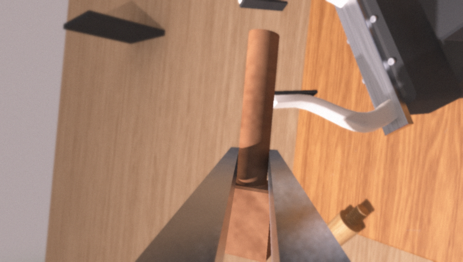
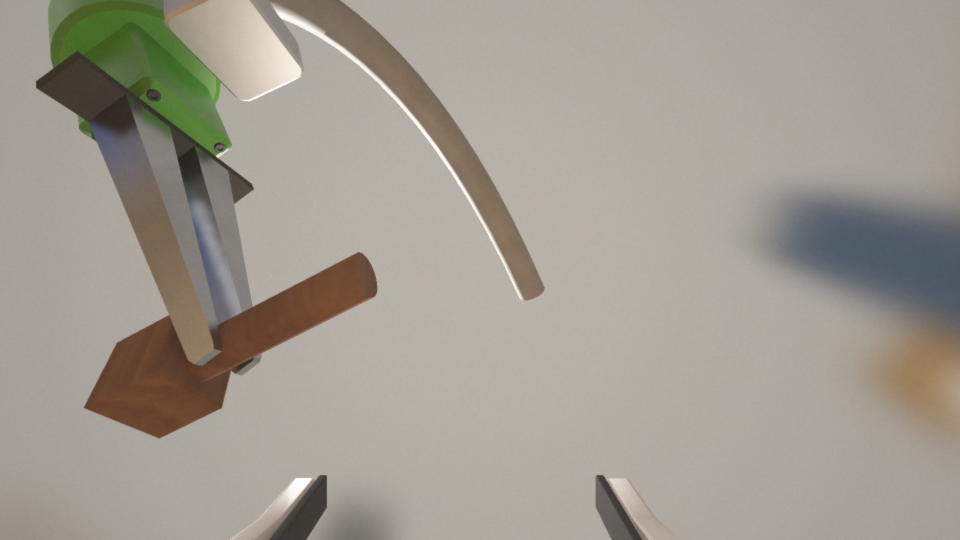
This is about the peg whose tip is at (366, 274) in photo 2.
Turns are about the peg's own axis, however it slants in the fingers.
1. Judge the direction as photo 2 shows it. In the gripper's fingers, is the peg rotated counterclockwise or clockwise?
clockwise
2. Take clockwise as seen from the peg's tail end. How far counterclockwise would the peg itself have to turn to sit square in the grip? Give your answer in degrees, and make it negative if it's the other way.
-18.1
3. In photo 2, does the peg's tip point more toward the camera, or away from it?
toward
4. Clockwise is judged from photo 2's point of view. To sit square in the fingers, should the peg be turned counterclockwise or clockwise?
counterclockwise
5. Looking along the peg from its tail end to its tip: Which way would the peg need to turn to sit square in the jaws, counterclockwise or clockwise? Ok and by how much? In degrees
clockwise, 18.1°
